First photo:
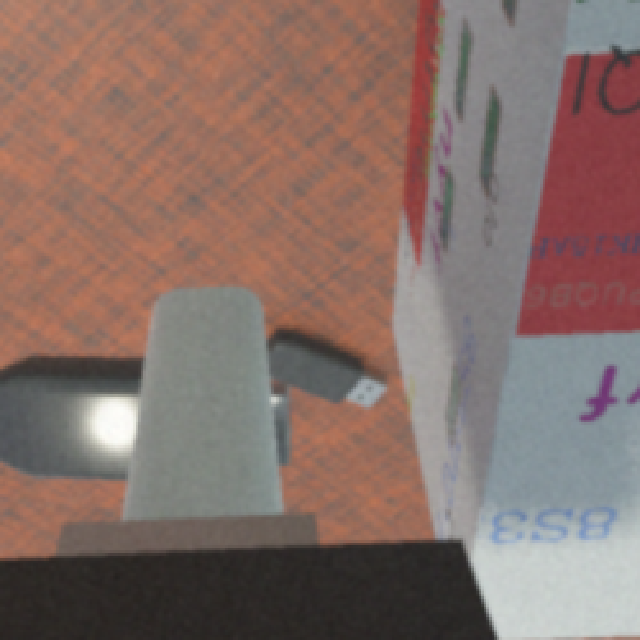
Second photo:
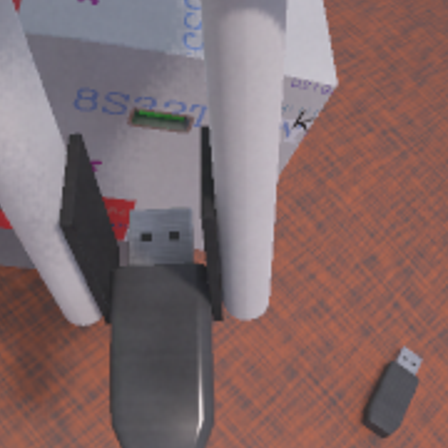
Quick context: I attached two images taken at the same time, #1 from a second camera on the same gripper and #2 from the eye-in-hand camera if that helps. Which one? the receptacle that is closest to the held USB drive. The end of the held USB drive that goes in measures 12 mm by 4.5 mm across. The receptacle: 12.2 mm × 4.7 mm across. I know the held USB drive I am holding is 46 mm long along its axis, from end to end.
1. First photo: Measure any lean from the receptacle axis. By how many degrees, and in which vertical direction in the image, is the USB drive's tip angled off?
4° down

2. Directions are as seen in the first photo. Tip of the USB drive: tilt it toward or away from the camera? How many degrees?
Away, 8°

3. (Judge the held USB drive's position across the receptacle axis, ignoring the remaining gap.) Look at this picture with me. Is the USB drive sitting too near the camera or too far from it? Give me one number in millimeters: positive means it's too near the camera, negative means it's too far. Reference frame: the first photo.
+1 mm

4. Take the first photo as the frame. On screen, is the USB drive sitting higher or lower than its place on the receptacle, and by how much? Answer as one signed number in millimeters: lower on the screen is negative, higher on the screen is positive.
-2 mm

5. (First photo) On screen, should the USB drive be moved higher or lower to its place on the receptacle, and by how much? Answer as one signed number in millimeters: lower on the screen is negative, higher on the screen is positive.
+2 mm

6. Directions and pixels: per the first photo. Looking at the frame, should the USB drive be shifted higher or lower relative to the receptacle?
Higher
